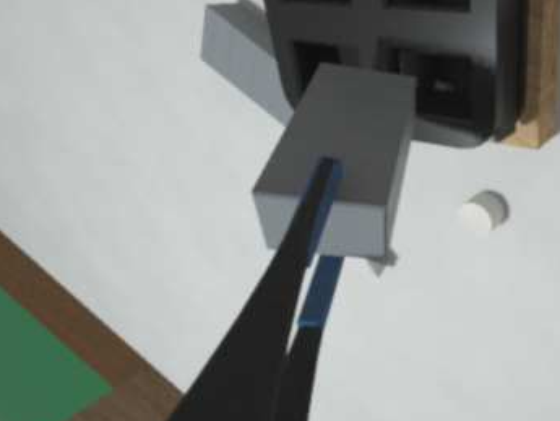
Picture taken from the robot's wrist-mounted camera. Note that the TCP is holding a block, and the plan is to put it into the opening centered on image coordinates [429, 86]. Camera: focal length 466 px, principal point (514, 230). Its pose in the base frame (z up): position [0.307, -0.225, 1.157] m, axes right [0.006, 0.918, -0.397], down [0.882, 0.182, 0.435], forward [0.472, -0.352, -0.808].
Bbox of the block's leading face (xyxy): [324, 63, 414, 124]
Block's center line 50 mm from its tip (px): (348, 159)
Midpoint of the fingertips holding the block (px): (335, 203)
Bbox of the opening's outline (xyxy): [389, 51, 469, 121]
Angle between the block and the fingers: 0°
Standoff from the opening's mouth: 18.6 mm
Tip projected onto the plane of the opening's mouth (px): (394, 88)

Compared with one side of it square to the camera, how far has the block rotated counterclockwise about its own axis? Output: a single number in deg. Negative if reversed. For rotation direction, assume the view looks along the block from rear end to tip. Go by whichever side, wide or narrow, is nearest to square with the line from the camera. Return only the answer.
17

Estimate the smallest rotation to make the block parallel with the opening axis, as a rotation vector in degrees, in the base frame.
[25, -18, 0]

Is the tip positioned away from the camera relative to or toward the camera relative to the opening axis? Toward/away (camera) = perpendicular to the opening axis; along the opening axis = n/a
Away

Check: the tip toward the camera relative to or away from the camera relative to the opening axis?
Away

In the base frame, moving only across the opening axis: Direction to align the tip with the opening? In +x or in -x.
-x

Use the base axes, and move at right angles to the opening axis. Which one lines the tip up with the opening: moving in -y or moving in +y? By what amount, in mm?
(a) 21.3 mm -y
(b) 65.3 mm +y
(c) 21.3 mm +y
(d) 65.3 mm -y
c

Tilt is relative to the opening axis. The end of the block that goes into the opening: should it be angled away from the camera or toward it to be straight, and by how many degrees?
Toward the camera, 19°

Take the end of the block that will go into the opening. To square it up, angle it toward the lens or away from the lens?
Toward the lens

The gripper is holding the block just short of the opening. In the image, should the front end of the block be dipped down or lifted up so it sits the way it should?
down

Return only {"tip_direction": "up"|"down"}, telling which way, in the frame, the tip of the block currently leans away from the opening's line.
{"tip_direction": "up"}

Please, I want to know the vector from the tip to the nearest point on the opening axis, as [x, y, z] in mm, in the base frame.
[-2.6, 21.3, 0.0]

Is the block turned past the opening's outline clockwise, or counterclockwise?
clockwise

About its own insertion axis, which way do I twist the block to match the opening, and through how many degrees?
Counterclockwise, through 13 degrees.

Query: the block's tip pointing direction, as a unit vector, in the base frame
[-0.30, -0.41, -0.86]
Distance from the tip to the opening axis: 21.4 mm
